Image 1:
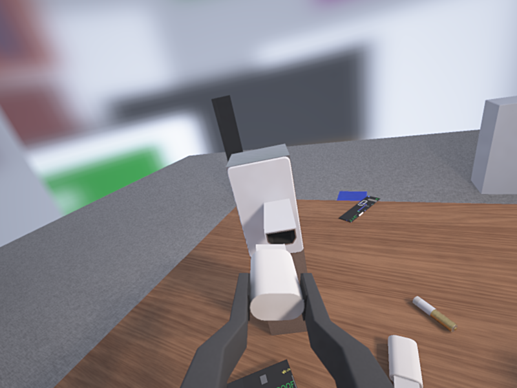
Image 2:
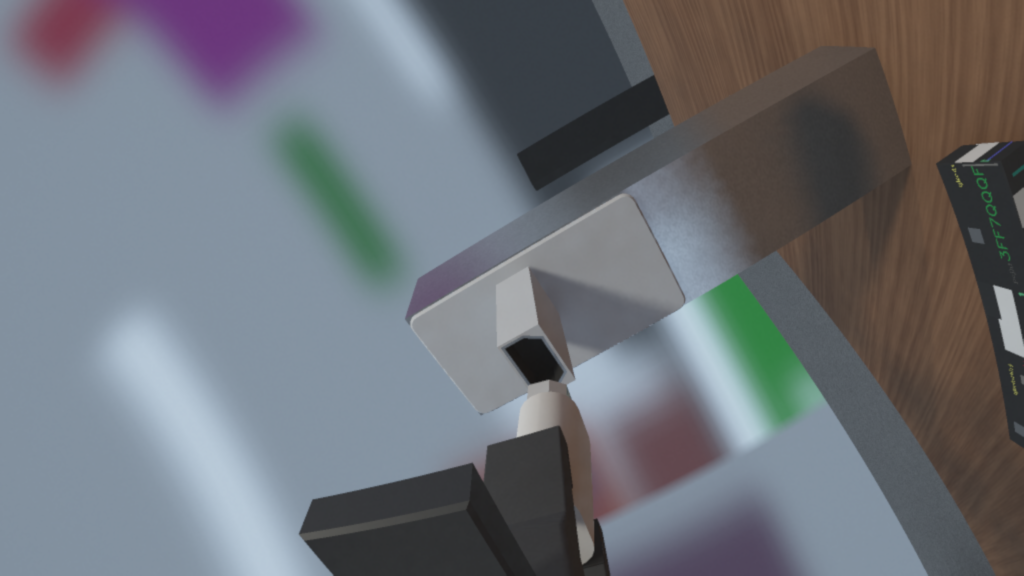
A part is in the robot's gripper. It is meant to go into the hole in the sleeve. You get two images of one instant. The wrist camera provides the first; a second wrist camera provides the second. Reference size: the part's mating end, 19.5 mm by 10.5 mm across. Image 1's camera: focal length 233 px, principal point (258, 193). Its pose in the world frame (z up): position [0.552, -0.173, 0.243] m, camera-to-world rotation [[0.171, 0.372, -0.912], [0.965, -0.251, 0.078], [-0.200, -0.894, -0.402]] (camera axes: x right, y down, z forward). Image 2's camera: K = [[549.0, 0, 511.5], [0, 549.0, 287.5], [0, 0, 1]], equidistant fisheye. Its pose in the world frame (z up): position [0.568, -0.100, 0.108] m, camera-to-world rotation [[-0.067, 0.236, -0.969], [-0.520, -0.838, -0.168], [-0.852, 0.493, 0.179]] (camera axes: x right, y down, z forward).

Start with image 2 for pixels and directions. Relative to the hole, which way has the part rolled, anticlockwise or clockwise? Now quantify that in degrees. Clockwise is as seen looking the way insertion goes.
Clockwise, 12°
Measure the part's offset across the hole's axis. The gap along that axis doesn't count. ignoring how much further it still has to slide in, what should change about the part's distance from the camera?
make it closer
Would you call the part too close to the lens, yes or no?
No
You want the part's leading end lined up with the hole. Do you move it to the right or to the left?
Left
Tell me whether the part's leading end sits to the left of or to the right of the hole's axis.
Right
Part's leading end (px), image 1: (270, 251)
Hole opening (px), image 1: (281, 238)
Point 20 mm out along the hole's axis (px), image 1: (284, 256)
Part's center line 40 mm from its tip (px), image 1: (275, 292)
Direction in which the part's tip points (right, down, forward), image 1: [-0.02, -0.31, 0.95]
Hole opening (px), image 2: (537, 364)
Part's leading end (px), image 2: (556, 406)
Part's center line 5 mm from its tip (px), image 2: (555, 416)
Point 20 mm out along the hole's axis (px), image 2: (542, 401)
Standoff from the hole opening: 12.2 mm
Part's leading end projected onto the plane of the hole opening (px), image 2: (552, 384)
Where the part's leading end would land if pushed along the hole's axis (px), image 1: (269, 240)
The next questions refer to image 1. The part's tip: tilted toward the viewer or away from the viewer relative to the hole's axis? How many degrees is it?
Away, 6°
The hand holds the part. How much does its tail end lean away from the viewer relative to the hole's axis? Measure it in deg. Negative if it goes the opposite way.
-6
